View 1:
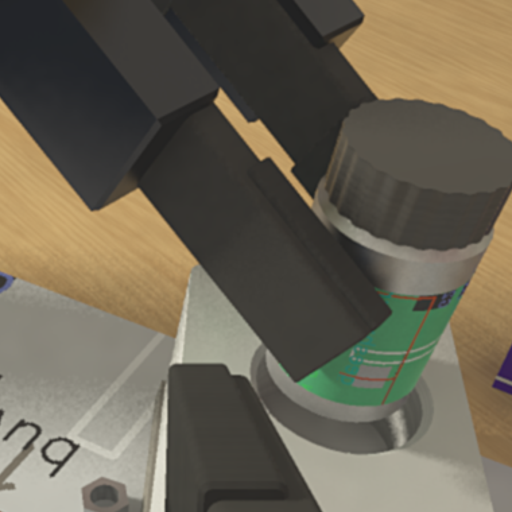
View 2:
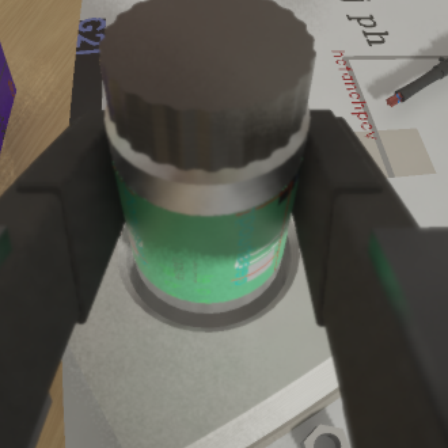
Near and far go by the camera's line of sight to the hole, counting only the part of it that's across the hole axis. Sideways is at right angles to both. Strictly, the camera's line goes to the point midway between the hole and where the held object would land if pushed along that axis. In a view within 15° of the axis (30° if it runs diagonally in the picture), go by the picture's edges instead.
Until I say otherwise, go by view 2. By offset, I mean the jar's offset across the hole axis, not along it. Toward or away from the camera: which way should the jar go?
Away from the camera
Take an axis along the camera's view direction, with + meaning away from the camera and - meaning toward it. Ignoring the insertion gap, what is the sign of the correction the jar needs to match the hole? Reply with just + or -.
+
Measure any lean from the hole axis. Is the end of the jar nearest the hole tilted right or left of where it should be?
left
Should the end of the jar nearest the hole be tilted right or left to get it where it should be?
right
